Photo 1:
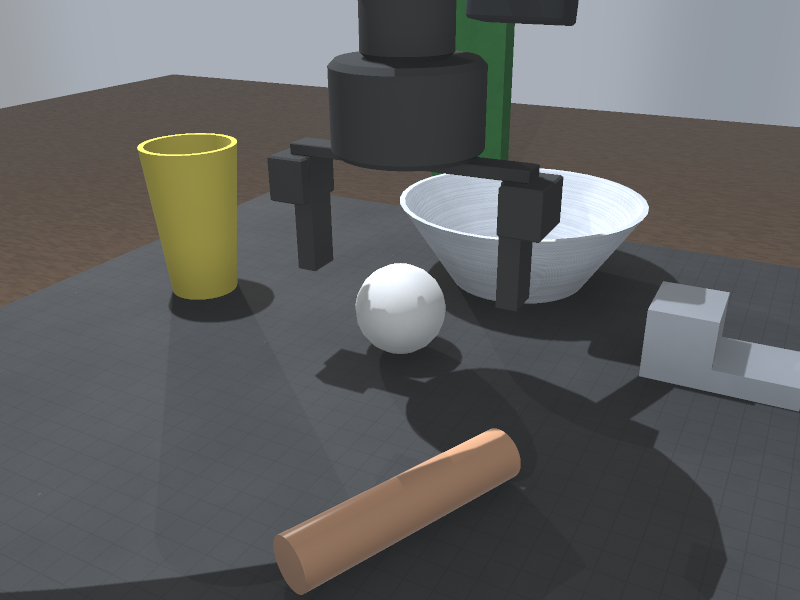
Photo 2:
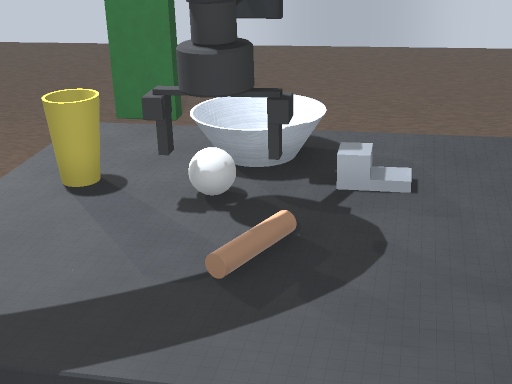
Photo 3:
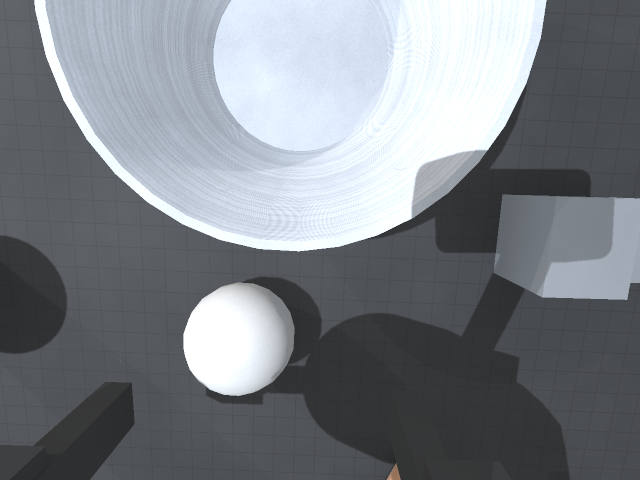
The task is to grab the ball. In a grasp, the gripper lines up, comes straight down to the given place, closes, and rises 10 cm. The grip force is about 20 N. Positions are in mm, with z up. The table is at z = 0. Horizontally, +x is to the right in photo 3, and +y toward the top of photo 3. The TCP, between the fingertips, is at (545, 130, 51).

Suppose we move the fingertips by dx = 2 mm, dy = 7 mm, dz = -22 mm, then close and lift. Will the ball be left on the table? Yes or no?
No

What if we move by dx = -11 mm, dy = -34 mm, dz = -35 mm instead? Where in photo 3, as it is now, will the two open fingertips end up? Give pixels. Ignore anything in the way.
(156, 417) and (352, 423)
